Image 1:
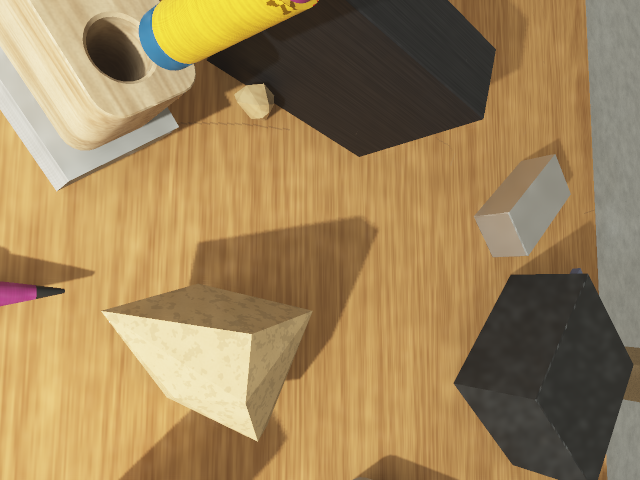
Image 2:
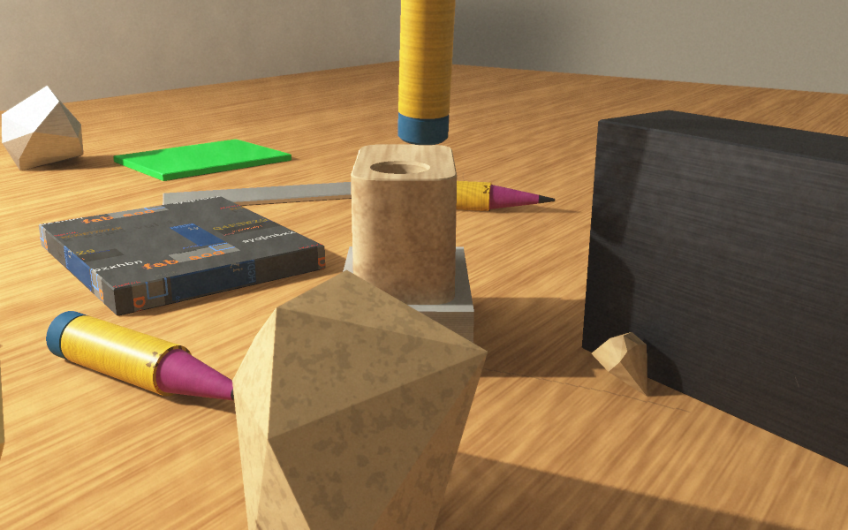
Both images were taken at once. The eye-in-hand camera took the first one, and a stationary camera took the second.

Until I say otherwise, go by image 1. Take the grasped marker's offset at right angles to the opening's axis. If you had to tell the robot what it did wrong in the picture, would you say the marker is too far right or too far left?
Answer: I'd say it's too far right.

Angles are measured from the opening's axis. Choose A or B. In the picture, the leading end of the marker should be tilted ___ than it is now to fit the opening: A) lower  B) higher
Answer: A

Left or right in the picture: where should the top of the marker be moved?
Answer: Left

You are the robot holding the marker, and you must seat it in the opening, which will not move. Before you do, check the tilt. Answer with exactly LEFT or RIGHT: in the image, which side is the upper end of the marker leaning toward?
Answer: RIGHT

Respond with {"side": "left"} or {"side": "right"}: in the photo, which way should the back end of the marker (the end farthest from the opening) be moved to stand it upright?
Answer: {"side": "left"}
